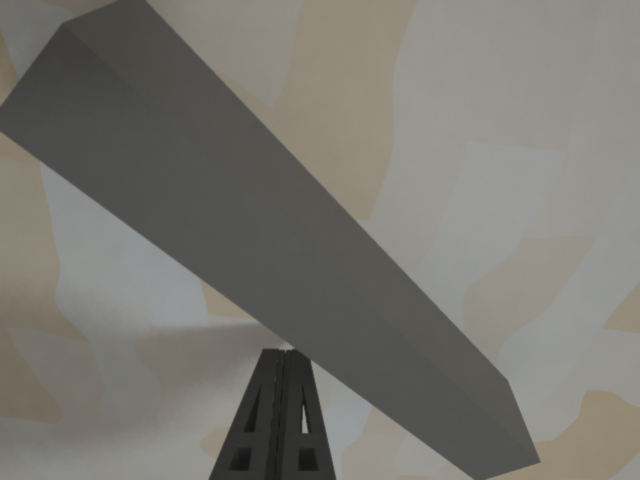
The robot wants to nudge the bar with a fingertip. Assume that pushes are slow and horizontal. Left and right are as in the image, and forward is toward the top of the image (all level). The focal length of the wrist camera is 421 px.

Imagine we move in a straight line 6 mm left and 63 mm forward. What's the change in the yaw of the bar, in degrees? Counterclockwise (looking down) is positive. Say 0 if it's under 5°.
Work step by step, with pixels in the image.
The push goes from (286, 357) to (242, 157).
In the image, it goes mostly up.
The center of mass is at (354, 304). Projected to the push's height, it's at (353, 296).
The push's line passes left of the center of mass.
Pushing up, left of the center of mass, turns it clockwise.
Answer: -16
